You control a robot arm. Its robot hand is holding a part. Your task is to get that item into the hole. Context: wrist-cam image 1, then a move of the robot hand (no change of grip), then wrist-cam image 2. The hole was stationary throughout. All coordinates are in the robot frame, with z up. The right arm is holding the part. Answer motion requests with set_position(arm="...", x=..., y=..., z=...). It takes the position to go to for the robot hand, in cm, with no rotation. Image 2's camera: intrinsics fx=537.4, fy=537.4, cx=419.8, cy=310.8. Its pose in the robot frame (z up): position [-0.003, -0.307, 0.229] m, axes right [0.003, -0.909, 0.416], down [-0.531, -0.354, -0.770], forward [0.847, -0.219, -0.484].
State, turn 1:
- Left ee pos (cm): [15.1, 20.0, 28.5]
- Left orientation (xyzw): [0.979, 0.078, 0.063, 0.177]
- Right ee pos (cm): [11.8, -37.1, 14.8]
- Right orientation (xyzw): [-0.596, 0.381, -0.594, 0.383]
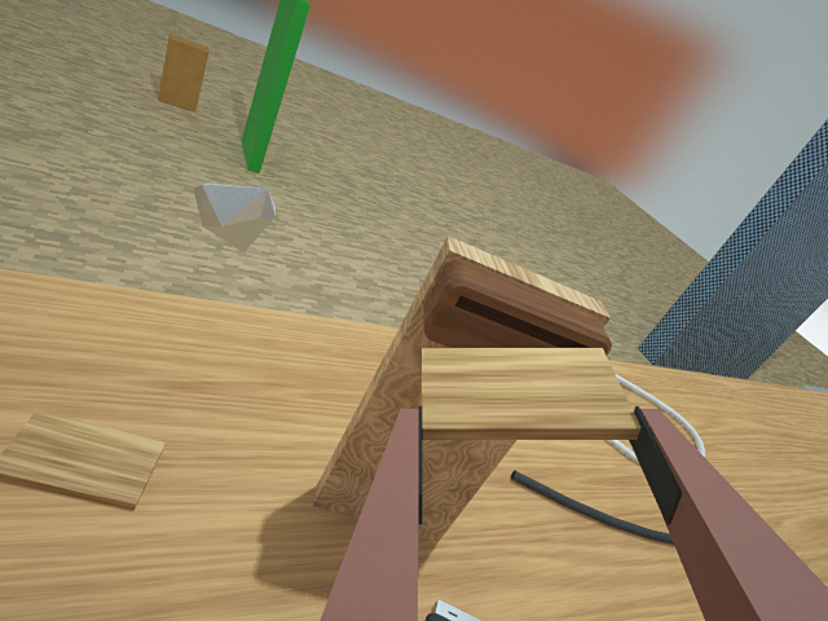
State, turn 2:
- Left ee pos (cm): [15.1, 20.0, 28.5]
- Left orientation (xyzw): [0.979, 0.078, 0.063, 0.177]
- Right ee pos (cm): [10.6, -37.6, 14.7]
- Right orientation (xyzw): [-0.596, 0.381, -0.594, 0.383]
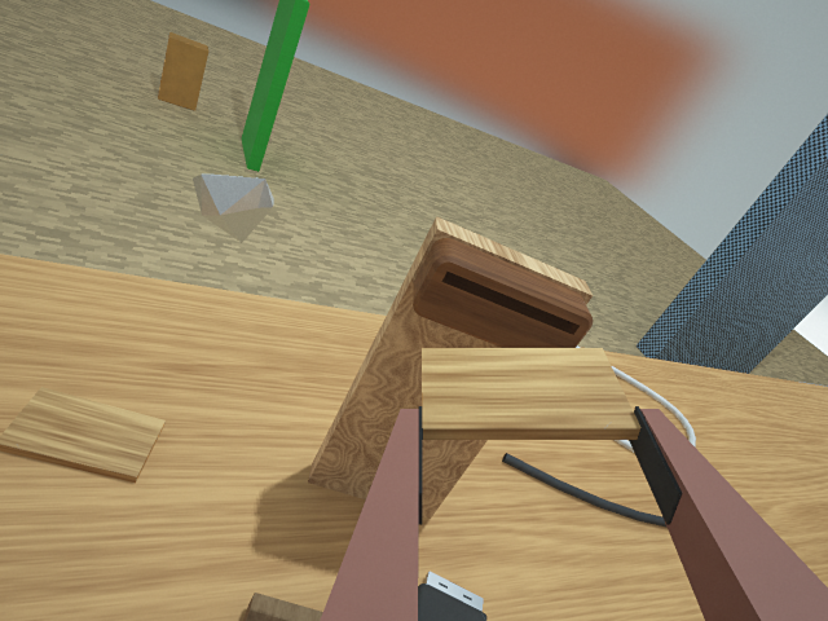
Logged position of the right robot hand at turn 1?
[11.8, -37.1, 14.8]

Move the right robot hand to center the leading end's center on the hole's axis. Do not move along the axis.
set_position(arm="right", x=10.6, y=-38.3, z=14.6)
